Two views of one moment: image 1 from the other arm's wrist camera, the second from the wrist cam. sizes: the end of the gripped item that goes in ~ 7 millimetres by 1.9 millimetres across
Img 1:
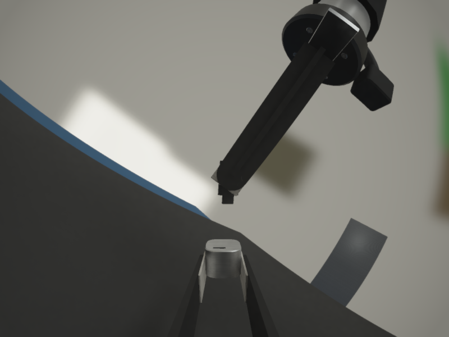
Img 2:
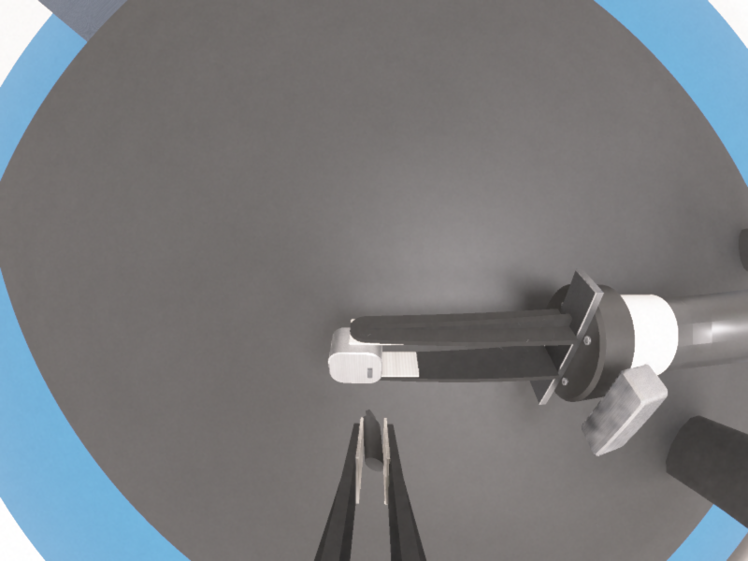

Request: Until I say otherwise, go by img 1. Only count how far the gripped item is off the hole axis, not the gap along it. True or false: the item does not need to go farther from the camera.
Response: False

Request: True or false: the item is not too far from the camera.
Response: True

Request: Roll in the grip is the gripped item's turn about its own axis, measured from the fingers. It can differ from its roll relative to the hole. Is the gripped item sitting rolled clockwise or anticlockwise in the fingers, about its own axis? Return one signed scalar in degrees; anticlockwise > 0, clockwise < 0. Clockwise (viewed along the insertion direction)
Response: +23

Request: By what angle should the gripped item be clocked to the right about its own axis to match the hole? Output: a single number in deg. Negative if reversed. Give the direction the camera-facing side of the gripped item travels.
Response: -23
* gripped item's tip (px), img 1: [227, 203]
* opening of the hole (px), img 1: [219, 247]
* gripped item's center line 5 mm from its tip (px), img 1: [228, 195]
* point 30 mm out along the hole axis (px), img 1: [219, 201]
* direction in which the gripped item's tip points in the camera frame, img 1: [-0.06, 1.00, 0.00]
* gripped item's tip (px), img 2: [370, 413]
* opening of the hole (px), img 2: [369, 373]
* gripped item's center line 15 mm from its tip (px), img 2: [373, 442]
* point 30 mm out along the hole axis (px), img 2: [368, 422]
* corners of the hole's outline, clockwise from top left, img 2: [367, 367], [372, 367], [372, 378], [367, 377]
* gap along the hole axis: 28.5 mm
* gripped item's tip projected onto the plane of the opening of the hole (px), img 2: [372, 366]
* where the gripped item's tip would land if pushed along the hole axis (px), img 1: [227, 248]
